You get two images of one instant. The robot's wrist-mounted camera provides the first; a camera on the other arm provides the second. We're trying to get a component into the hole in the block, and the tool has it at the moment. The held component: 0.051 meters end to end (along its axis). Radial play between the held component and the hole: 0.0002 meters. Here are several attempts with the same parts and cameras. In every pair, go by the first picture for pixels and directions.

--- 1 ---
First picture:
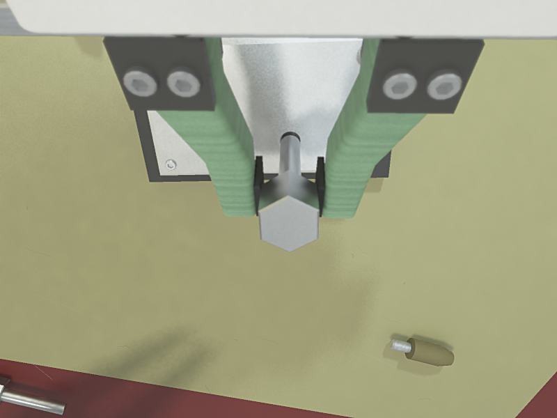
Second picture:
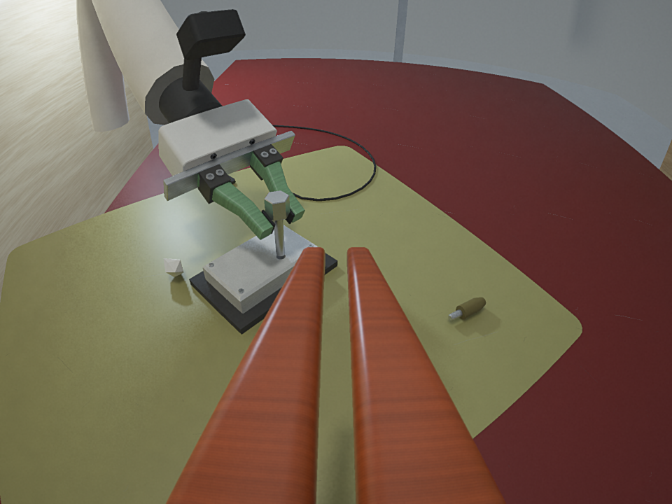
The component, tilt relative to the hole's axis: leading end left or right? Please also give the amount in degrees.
0°

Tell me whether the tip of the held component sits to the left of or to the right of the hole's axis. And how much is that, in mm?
0 mm
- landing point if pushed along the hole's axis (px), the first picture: (290, 141)
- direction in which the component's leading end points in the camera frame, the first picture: [0.03, -0.53, 0.84]

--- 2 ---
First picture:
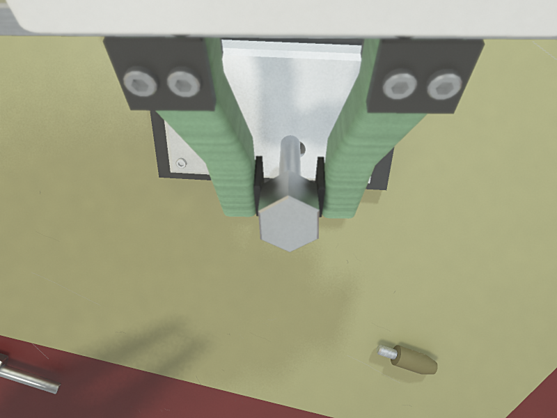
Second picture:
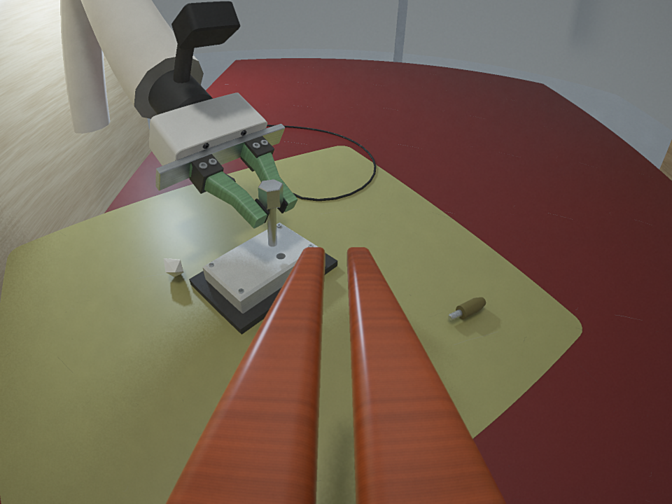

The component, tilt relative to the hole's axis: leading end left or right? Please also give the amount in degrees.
2° left

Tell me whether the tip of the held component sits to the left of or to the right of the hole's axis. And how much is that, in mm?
2 mm left
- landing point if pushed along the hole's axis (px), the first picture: (291, 133)
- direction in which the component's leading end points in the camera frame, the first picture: [0.03, -0.53, 0.84]

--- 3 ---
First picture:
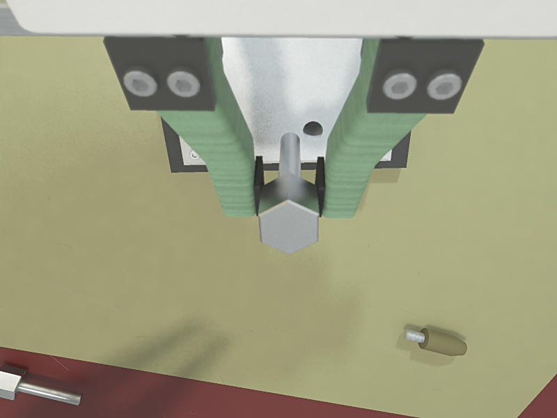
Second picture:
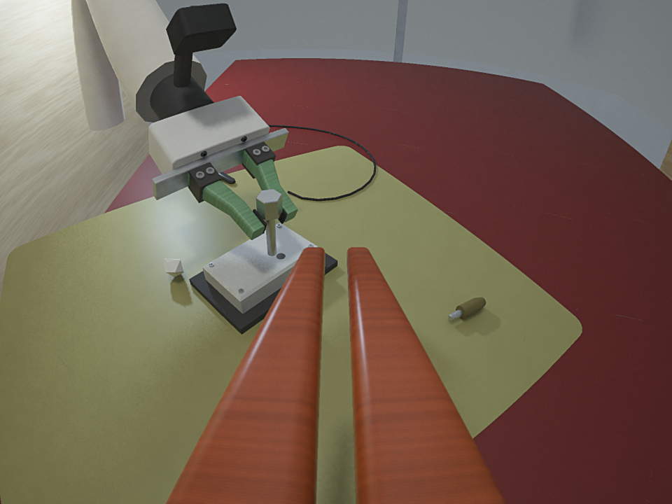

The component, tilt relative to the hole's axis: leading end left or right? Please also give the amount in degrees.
0°

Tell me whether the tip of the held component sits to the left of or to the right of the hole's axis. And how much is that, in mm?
8 mm left
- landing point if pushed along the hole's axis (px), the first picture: (290, 132)
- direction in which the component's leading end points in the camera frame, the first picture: [0.03, -0.57, 0.82]

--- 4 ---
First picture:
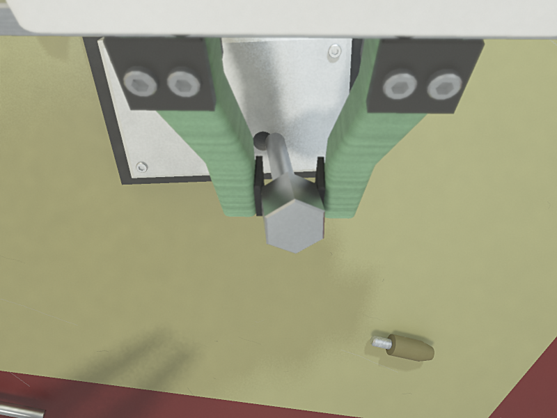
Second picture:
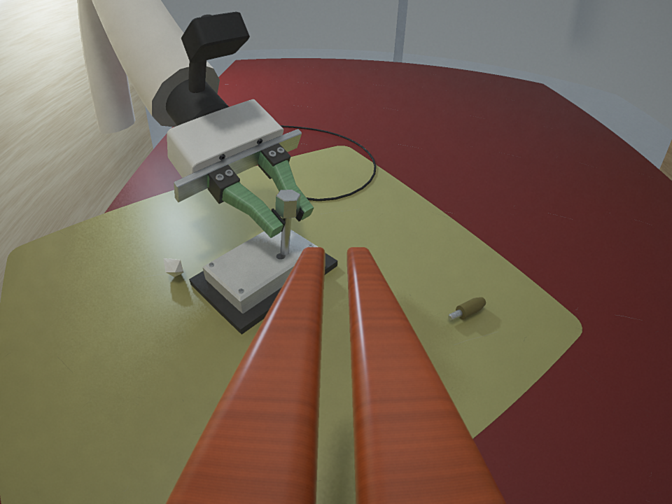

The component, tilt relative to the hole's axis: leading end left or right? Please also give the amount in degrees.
6° left

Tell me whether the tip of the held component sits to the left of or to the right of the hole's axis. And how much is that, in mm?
4 mm right
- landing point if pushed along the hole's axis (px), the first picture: (274, 140)
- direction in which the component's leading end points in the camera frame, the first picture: [-0.11, -0.56, 0.82]
